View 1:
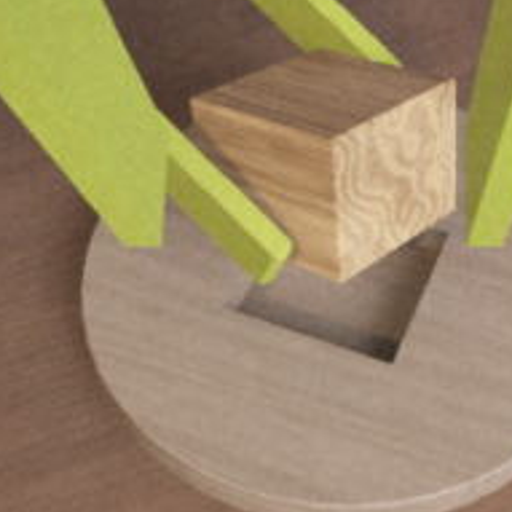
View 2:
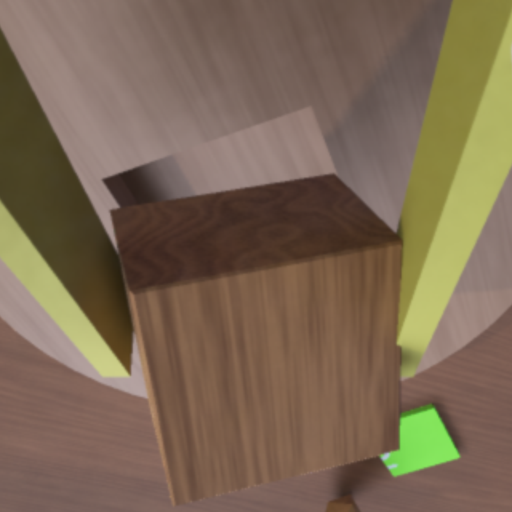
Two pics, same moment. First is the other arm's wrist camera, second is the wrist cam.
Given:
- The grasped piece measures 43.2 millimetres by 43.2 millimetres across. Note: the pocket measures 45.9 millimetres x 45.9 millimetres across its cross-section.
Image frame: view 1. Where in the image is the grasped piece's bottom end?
x=332, y=220

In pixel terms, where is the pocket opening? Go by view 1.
x=340, y=268

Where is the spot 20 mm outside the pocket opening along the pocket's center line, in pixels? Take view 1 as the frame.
x=341, y=218

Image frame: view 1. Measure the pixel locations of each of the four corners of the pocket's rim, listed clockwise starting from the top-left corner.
x=295, y=185, x=449, y=232, x=392, y=364, x=222, y=307

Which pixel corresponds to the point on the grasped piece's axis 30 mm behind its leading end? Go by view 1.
x=325, y=106

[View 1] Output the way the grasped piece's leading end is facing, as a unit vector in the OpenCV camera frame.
[0.04, 0.88, 0.46]

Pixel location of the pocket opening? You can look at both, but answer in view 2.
x=246, y=226

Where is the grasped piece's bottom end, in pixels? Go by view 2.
x=236, y=291

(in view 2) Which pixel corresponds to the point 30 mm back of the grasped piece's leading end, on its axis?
x=275, y=367

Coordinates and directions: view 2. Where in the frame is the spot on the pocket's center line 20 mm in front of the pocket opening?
x=248, y=289

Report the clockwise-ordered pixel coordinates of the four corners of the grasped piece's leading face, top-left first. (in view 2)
x=112, y=210, x=331, y=175, x=338, y=356, x=150, y=397

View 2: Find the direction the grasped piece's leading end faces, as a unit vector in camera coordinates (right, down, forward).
[-0.29, -0.50, 0.81]

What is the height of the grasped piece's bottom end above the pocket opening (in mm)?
20.9 mm

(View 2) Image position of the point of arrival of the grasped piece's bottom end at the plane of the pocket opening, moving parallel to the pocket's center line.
x=235, y=225

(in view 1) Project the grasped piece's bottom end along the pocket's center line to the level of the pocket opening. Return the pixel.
x=332, y=272

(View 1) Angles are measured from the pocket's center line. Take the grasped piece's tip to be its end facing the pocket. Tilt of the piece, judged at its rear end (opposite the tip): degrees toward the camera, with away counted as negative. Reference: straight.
-21°

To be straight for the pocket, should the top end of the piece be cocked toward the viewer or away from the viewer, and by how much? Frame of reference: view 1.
Toward the viewer, 21°

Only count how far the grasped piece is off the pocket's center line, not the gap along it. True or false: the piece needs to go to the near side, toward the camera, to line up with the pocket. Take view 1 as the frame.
False

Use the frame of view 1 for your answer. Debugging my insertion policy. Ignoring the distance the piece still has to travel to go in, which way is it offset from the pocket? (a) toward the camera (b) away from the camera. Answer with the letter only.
a

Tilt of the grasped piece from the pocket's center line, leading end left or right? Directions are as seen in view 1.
right

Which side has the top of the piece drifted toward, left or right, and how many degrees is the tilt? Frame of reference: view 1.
Left, 4°

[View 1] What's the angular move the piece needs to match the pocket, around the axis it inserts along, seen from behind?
19 degrees counterclockwise

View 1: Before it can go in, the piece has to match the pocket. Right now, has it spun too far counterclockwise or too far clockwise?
clockwise
